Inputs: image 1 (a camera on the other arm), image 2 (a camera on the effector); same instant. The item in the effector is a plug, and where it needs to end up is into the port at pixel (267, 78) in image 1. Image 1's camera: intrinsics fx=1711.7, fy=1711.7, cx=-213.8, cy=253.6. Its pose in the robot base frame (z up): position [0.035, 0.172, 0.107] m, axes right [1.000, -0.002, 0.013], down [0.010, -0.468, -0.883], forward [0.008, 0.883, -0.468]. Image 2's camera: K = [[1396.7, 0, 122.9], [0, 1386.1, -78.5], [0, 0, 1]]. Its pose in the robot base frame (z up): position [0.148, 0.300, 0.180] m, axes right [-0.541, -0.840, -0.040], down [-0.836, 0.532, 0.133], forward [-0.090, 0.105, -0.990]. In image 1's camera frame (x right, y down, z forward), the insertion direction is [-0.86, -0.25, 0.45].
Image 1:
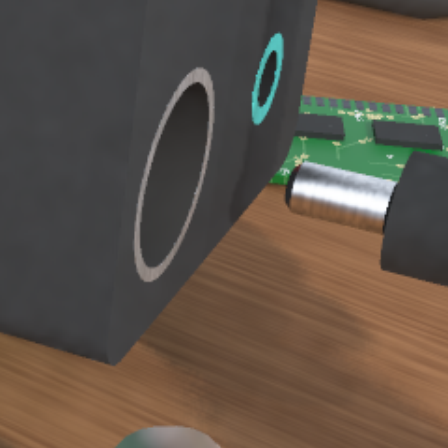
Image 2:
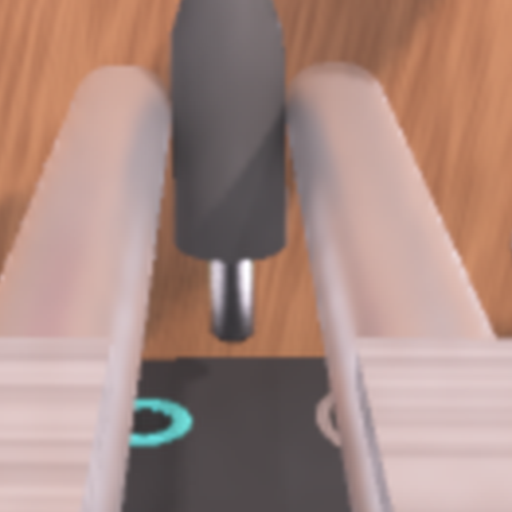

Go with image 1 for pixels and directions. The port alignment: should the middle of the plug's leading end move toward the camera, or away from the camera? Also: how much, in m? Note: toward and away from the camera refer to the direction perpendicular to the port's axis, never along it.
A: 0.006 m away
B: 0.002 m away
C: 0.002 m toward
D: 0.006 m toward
A
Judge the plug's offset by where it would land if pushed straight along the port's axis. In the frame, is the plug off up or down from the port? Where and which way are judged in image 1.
down
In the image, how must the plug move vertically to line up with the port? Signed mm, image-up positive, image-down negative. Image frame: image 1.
+10 mm
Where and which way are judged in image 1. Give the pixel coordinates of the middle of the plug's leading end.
(290, 185)
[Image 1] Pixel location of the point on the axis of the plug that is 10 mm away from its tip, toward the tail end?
(389, 208)
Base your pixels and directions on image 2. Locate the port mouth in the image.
(144, 421)
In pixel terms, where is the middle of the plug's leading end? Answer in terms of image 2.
(232, 335)
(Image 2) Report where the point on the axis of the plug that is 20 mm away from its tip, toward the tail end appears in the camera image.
(229, 164)
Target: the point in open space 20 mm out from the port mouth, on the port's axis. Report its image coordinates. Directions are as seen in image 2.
(139, 244)
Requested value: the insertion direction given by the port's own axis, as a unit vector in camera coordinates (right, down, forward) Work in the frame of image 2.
[0.03, 0.99, 0.13]
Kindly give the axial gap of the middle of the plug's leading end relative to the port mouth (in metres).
0.007
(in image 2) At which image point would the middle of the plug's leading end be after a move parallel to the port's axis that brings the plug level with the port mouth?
(233, 390)
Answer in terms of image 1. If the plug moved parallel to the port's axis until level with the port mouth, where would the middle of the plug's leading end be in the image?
(229, 170)
